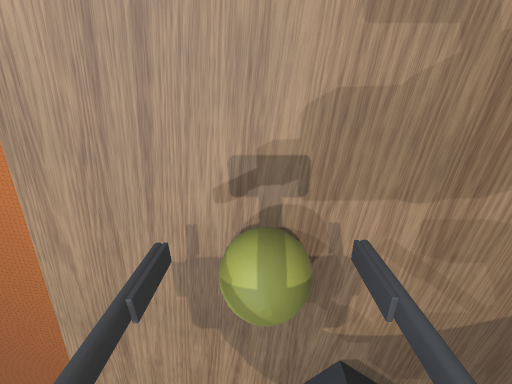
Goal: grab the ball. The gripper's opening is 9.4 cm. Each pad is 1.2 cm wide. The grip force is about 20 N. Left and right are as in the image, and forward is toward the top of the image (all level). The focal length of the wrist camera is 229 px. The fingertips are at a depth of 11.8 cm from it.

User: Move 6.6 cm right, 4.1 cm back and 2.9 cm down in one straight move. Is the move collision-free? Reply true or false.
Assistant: false

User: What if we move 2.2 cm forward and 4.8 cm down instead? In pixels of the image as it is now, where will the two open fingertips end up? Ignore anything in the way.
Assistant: (191, 181) and (330, 178)

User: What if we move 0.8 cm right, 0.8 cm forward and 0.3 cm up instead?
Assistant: (182, 242) and (374, 239)

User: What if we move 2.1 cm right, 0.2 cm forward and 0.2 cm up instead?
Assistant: (210, 251) and (396, 248)

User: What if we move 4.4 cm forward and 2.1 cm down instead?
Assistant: (172, 158) and (350, 154)

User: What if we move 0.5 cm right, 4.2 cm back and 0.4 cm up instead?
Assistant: (186, 317) and (351, 316)

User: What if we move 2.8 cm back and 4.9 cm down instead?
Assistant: (198, 242) and (322, 241)

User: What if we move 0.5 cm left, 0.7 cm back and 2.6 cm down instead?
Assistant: (179, 235) and (327, 233)
